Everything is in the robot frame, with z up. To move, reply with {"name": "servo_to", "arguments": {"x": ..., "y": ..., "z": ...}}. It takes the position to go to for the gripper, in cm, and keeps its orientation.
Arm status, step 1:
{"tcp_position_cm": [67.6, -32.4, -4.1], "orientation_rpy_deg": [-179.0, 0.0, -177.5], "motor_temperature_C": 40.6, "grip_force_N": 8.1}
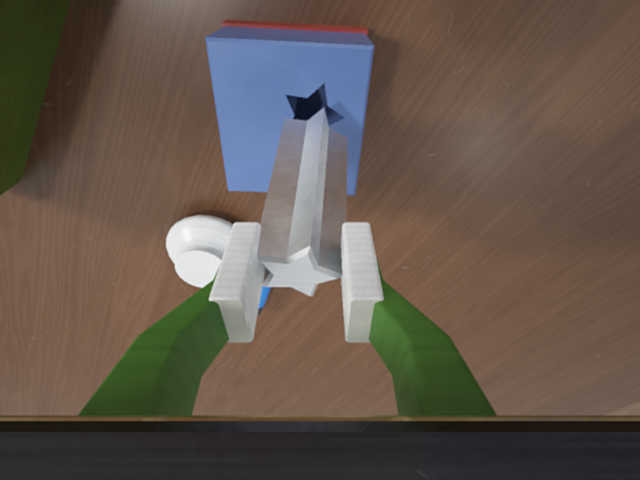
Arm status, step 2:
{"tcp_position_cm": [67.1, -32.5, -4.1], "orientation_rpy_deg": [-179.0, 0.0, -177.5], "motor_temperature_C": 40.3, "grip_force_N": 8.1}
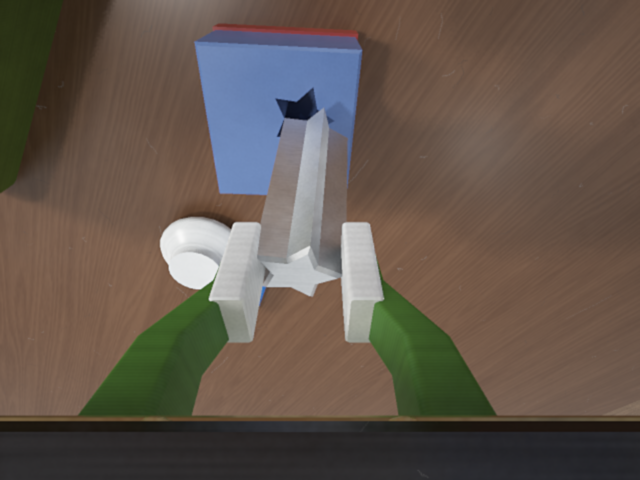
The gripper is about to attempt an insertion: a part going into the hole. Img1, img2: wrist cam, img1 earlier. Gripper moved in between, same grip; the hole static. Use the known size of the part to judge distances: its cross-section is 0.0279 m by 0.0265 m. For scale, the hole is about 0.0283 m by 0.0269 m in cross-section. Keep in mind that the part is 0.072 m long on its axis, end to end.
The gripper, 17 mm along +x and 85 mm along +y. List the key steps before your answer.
Now at [67.1, -32.5, -4.1]
Move by [1.7, 8.5, 0.0]
x: 67.1 + 1.7 = 68.8
y: -32.5 + 8.5 = -24.0
z: -4.1 + 0.0 = -4.1
So: {"name": "servo_to", "arguments": {"x": 68.8, "y": -24.0, "z": -4.1}}
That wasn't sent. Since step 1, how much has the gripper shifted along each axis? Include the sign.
[-0.5, -0.1, 0.0]
